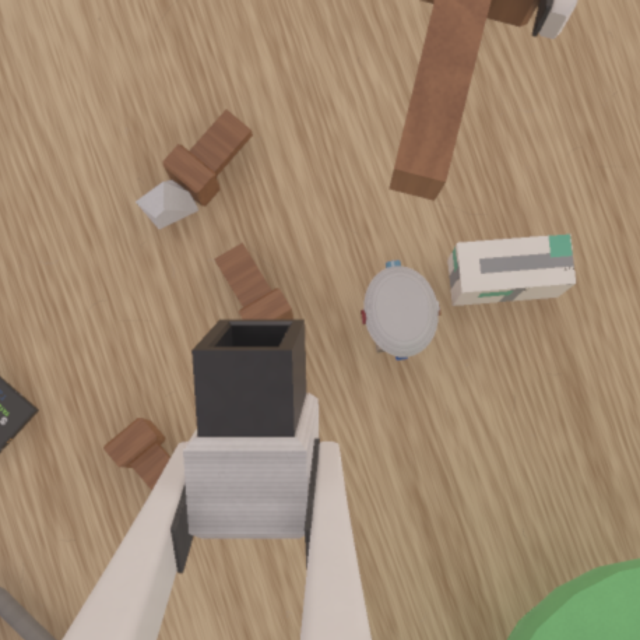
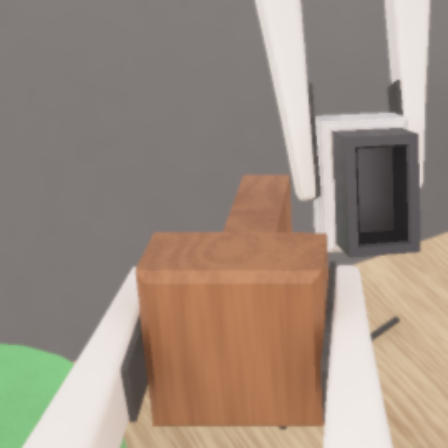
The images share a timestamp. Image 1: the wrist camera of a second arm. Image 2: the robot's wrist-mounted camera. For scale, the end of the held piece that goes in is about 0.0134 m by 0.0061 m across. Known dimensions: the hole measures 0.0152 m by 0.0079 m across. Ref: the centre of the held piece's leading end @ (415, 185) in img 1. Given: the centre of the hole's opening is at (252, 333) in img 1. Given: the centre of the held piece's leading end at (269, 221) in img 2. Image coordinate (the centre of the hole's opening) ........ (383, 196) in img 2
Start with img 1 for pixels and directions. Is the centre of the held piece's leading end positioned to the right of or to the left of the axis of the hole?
Right

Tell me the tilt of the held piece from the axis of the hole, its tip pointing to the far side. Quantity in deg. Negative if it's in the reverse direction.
-12

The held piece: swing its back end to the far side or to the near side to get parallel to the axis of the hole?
Near side

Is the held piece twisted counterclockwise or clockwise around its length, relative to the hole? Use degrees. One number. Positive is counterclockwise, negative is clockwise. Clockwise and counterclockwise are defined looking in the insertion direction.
0

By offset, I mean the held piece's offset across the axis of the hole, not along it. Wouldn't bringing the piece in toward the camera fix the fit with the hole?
No

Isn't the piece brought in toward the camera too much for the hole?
Yes

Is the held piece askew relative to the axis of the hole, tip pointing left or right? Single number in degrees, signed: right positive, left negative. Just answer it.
-14
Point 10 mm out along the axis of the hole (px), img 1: (249, 254)
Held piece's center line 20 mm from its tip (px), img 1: (456, 17)
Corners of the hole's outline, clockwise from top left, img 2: (357, 149), (407, 146), (409, 241), (360, 245)
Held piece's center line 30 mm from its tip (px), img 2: (240, 330)
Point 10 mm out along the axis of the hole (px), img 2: (400, 206)
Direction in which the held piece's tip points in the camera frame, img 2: [-0.01, -0.42, 0.91]
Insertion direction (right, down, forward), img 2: [-0.25, -0.20, 0.95]
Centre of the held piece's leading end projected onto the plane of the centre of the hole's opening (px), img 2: (253, 200)
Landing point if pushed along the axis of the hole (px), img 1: (413, 334)

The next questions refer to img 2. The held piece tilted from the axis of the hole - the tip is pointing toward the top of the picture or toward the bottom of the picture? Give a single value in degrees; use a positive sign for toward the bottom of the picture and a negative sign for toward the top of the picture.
-12

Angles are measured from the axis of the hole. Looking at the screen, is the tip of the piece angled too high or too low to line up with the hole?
Too high

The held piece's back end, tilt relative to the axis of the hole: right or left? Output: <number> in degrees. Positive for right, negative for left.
-13
